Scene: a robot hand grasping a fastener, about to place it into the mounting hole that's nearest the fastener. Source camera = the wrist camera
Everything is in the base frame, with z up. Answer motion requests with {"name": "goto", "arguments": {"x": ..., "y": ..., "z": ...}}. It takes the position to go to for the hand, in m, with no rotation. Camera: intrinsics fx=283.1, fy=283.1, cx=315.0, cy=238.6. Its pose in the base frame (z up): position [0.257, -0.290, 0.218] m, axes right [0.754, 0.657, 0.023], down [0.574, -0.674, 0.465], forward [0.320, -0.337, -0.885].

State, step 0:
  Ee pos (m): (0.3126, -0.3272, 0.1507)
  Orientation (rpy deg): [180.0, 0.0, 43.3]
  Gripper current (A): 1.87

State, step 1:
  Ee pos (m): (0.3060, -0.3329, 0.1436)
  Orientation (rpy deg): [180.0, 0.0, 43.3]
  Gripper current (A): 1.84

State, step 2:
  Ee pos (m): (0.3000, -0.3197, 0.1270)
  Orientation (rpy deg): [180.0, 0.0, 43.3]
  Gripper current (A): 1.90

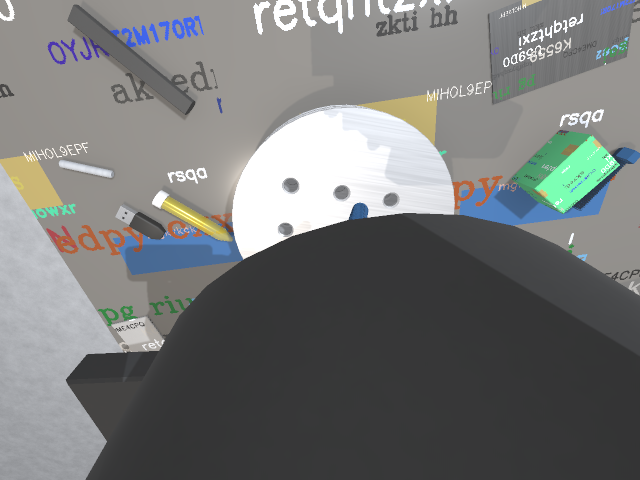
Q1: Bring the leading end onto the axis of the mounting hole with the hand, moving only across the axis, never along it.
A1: {"name": "goto", "arguments": {"x": 0.3054, "y": -0.3295, "z": 0.1270}}
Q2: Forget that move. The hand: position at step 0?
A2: (0.3126, -0.3272, 0.1507)
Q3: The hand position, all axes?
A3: (0.3000, -0.3197, 0.1270)
